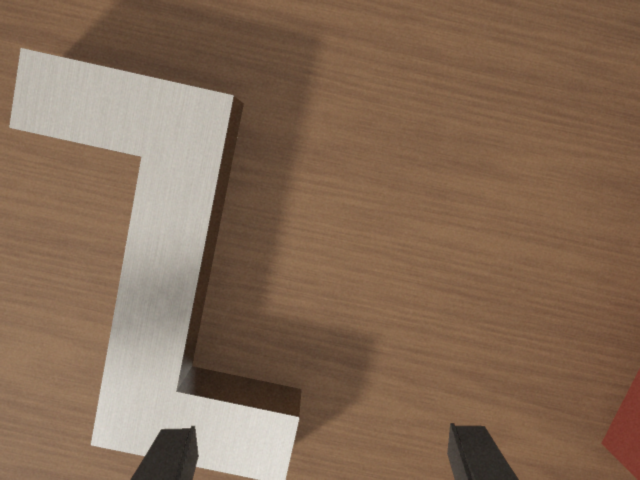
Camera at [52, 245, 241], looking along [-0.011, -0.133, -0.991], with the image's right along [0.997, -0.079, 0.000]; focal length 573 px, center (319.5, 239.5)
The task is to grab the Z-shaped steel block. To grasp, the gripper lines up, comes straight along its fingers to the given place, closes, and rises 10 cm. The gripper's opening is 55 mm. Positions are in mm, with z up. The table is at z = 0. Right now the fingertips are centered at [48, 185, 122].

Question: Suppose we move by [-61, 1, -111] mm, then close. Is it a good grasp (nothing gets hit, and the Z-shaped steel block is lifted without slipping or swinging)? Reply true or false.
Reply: false

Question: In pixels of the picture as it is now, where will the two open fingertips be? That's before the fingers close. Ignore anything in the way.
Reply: [106, 320] and [239, 319]

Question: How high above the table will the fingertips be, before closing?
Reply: 11 mm

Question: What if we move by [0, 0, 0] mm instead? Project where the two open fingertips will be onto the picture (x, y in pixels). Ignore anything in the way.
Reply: [197, 441] and [448, 438]

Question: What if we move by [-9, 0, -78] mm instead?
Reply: [218, 336] and [374, 335]

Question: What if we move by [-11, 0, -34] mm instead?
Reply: [182, 385] and [380, 383]

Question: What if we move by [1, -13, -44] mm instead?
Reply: [235, 409] and [420, 408]

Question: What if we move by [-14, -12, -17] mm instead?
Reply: [160, 456] and [378, 453]

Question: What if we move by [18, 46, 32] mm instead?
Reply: [238, 247] and [598, 243]
